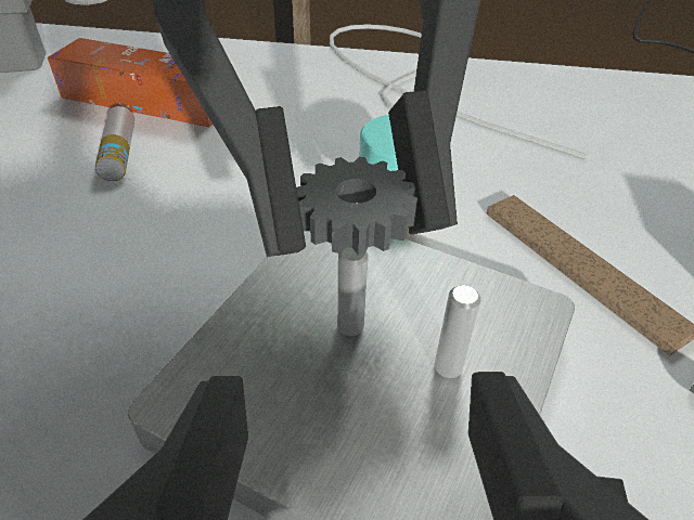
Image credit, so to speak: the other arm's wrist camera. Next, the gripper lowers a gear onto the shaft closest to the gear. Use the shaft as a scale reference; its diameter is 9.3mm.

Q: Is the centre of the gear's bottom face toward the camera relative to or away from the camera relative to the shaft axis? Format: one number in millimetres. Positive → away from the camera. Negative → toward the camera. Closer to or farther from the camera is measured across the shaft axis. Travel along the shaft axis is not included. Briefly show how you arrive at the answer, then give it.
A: Lower end at (355, 215), shaft at (353, 252)
Gap along the axis ≈ 15.8 mm
Pushed straight on, it lands at (353, 255)
Its miss has a component of 2.3 px toward the camera
Scale that way ≈ 2.22 px/mm
Offset = 2.3 / 2.22 = 1.0 mm
Answer: -1.0

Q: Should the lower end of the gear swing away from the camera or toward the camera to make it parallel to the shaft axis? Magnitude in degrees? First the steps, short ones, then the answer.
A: If it were straight, the gear would be seen about 51° from end-on
It's seen about 51° from end-on
Its rear end leans 51 - 51 = 0°
Answer: 0°

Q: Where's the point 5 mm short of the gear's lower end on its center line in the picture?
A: (355, 201)

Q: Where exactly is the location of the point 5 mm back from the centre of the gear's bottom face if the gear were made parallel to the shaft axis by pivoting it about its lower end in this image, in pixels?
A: (355, 201)

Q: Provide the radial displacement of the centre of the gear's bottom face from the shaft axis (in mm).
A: 1.0 mm
